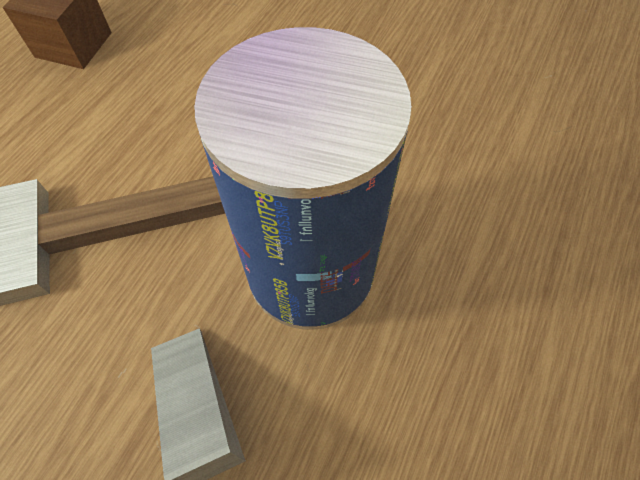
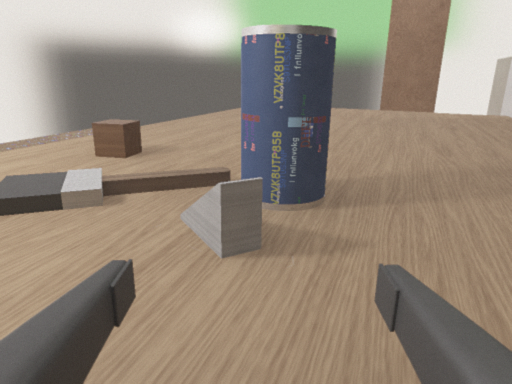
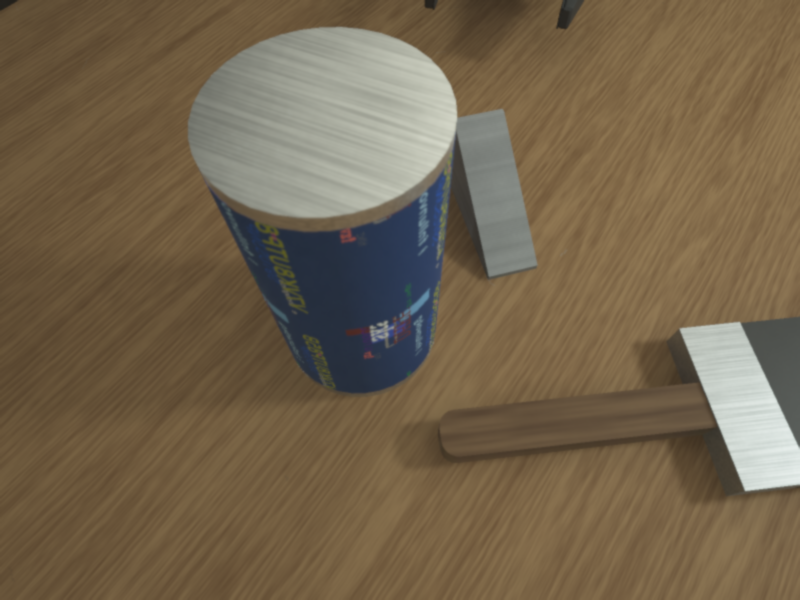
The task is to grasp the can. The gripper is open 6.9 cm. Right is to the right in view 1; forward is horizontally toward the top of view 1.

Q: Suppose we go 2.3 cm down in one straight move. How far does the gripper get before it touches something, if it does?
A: About 1.2 cm
